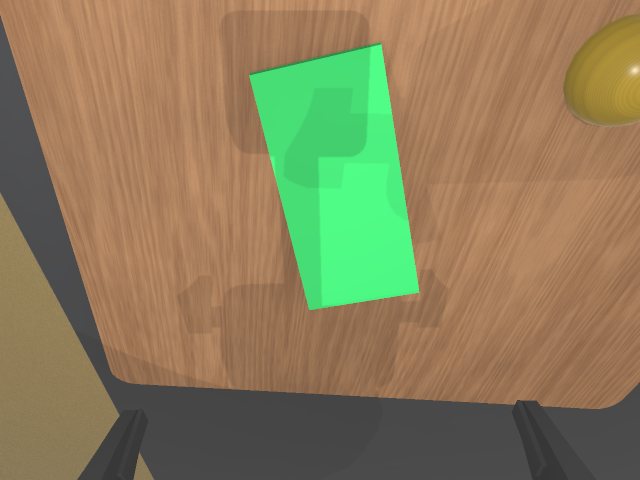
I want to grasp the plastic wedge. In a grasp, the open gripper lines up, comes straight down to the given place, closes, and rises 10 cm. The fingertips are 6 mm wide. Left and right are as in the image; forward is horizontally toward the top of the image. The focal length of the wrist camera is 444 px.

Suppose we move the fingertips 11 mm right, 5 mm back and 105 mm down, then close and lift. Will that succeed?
Yes
